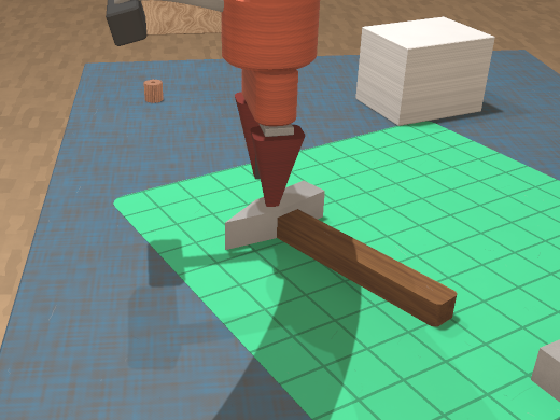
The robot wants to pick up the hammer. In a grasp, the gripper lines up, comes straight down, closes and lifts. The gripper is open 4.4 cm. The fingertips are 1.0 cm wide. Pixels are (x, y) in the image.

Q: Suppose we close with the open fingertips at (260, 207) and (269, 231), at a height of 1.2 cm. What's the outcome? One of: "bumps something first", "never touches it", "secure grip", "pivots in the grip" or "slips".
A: secure grip
